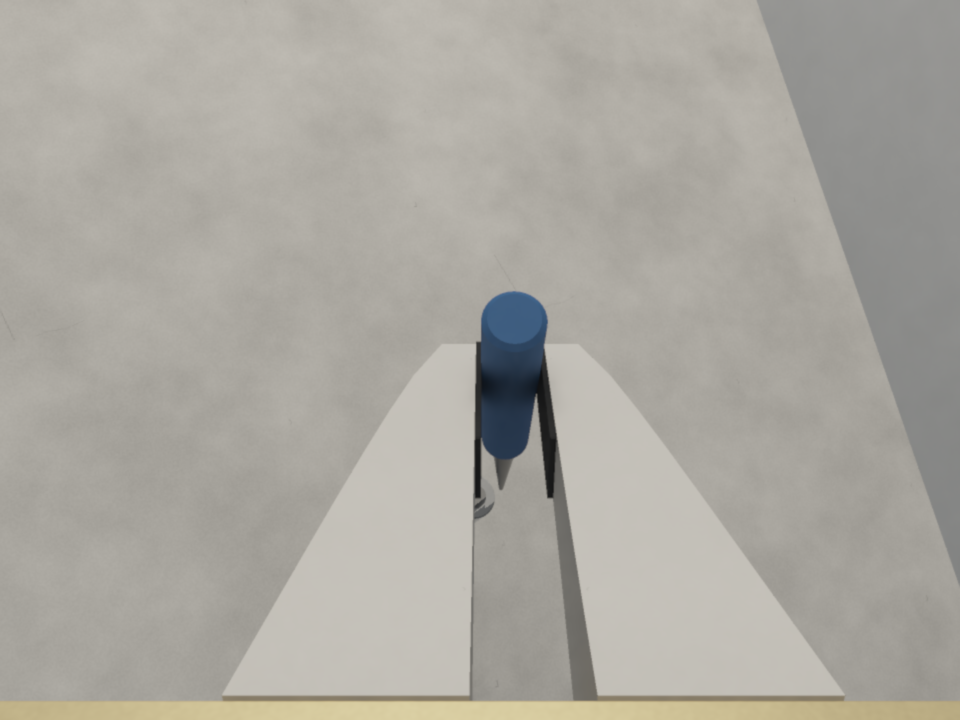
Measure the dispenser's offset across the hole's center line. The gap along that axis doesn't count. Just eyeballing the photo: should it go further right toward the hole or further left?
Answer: It should go further left.

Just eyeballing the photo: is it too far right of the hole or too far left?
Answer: It's too far right.

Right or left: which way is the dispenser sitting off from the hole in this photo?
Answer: right

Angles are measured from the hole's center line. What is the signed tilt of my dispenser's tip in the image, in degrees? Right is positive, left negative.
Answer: 16°

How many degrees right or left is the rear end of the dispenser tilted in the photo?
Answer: 16° left.
